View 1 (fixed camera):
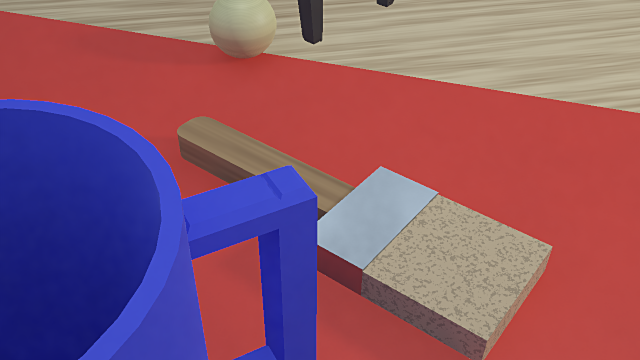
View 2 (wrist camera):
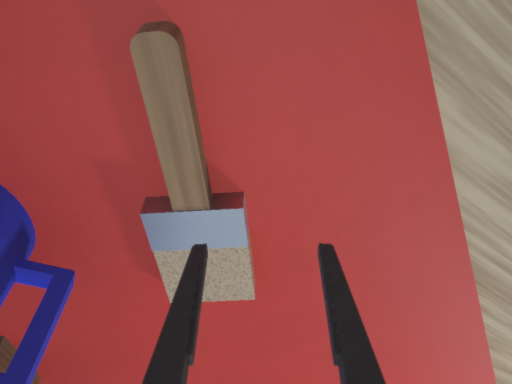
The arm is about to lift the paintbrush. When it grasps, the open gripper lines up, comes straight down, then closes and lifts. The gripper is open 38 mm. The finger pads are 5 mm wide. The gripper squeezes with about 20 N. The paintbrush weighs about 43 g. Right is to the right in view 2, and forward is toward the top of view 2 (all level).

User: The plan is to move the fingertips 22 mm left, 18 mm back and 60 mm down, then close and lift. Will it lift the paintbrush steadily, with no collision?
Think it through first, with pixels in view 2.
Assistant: Open fingertips: [177, 183] and [256, 183]
Their height above the table: 4 mm
Way in: a finger hits the paintbrush at [173, 197].
Answer: No.

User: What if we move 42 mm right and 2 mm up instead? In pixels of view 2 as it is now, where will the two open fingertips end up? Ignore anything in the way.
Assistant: [329, 252] and [441, 252]

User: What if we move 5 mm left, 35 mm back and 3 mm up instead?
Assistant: [200, 317] and [297, 317]

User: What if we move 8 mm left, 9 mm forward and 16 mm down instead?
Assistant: [187, 198] and [292, 198]

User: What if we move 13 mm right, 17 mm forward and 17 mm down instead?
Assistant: [246, 179] and [355, 178]

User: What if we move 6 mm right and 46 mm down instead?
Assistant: [232, 171] and [321, 170]

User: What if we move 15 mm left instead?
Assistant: [164, 248] and [274, 247]

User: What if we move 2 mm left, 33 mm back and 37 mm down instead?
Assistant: [216, 239] and [298, 238]
